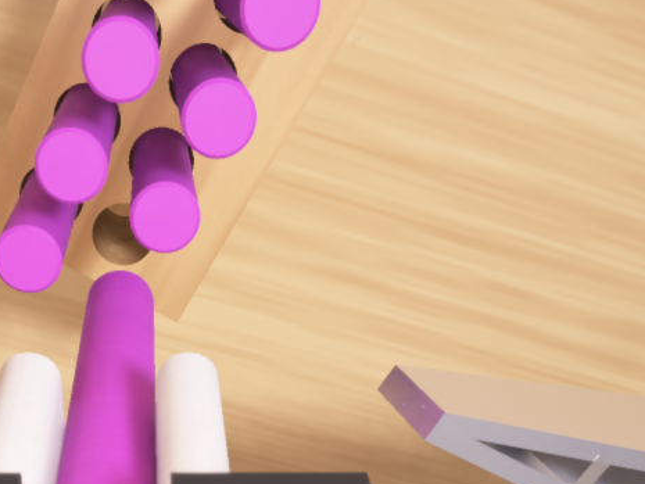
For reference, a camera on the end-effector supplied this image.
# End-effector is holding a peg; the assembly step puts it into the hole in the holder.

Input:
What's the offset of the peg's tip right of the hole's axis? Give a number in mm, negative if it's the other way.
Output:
+0.5
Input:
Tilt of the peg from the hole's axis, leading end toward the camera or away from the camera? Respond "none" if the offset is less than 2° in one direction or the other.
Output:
none
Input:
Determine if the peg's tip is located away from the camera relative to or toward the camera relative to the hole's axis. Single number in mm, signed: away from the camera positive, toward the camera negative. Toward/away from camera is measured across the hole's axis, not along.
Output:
-0.3
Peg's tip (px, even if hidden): [120, 301]
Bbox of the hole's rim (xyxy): [92, 203, 154, 265]
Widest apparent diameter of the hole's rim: 63 px
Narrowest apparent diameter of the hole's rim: 62 px
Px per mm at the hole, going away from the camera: 4.8
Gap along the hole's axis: 38.7 mm
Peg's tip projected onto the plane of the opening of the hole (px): [125, 233]
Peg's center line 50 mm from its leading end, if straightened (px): [109, 456]
